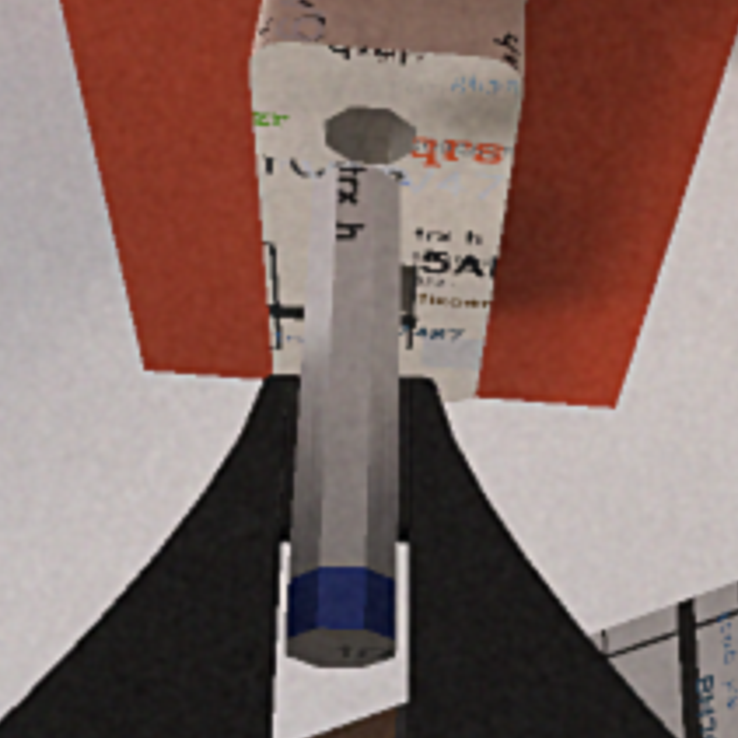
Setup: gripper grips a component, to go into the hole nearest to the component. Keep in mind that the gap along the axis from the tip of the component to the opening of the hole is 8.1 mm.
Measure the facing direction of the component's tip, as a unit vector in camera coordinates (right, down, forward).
[-0.01, -0.75, 0.66]
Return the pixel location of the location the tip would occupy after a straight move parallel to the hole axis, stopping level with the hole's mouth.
(363, 134)
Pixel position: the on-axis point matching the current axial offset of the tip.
(363, 194)
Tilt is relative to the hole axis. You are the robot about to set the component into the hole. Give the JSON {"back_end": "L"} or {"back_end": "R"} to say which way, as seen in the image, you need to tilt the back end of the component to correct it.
{"back_end": "L"}
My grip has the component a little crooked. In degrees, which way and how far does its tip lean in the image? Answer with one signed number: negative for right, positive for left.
3.9°
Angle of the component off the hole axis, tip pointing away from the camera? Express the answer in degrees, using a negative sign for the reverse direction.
1.3
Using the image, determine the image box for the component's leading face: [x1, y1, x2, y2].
[313, 165, 400, 218]
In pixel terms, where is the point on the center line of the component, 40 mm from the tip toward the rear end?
(344, 553)
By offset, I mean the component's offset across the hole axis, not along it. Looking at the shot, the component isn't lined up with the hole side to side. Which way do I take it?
Right
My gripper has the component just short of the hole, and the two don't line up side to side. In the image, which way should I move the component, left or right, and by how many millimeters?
Right, 0.7 mm
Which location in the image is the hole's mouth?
(369, 136)
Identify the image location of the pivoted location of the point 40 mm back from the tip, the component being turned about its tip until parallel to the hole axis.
(313, 555)
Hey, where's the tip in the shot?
(356, 192)
